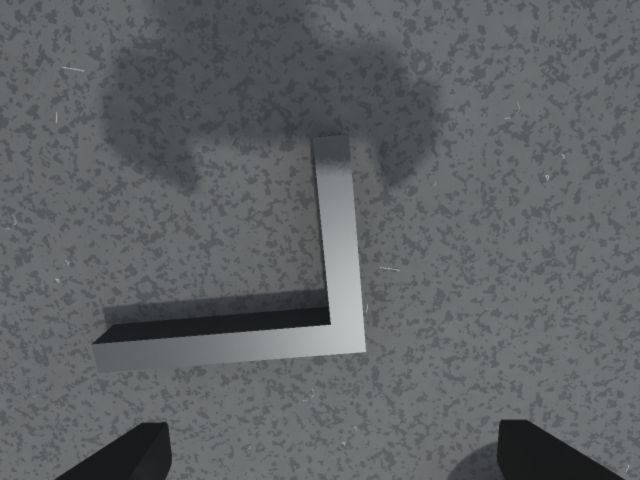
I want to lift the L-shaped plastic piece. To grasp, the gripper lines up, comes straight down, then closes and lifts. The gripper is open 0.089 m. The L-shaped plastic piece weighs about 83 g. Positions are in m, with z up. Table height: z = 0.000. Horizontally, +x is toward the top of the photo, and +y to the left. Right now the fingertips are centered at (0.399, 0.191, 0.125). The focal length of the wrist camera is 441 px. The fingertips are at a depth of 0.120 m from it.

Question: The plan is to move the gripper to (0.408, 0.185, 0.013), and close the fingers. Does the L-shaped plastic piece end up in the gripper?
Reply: Yes
